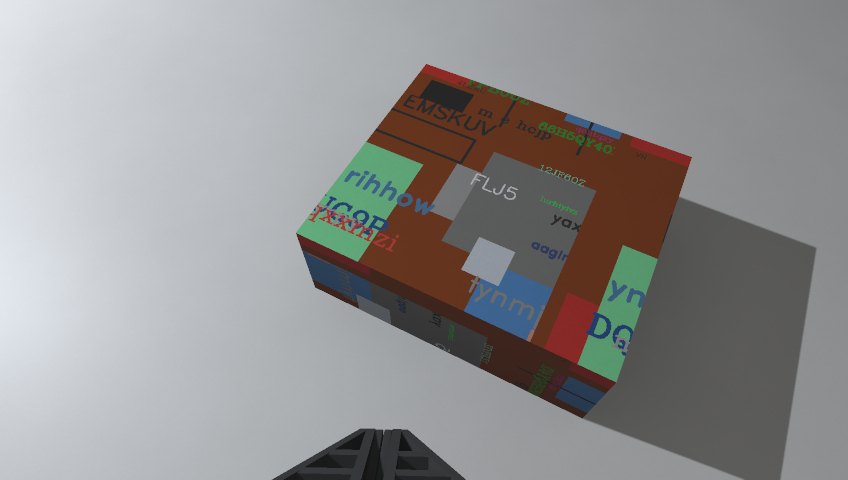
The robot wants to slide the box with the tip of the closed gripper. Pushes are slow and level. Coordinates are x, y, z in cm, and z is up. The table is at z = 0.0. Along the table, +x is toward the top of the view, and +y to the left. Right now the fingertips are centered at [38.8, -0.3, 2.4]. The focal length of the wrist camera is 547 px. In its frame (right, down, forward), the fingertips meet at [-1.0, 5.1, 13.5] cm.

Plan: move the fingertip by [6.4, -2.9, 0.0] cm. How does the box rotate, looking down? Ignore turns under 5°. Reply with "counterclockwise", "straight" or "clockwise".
straight

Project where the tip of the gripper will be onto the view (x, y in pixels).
[485, 230]

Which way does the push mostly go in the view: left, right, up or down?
up

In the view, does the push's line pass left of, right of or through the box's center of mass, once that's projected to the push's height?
Through it

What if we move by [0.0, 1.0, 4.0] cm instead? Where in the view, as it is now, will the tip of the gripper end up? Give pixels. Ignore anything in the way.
[317, 401]

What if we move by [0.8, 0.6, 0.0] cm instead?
[360, 416]
